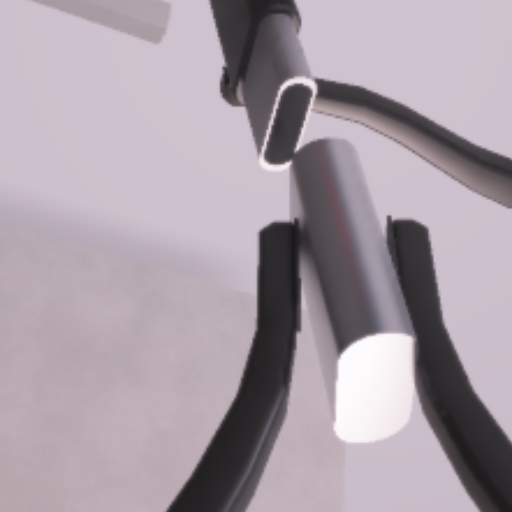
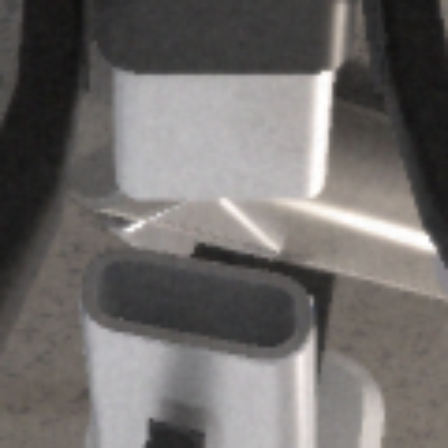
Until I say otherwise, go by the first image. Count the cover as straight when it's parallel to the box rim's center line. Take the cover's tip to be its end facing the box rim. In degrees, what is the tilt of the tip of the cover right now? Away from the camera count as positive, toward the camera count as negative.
-3°
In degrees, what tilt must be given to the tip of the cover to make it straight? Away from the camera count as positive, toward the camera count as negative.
+3°
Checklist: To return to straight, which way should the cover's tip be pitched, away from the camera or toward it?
The tip should be pitched 3° away from the camera.
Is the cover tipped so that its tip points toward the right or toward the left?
Its tip points toward the right.
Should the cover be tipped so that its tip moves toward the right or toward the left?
Its tip should move toward the left.
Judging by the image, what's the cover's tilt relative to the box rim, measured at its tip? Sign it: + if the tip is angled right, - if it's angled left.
2°
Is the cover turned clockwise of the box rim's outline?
No.
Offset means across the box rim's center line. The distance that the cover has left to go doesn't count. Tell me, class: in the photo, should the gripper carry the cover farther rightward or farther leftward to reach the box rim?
It should carry it farther leftward.
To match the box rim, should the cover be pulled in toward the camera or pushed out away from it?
Pushed out
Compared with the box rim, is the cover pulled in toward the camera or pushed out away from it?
Pulled in
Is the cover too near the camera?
Yes
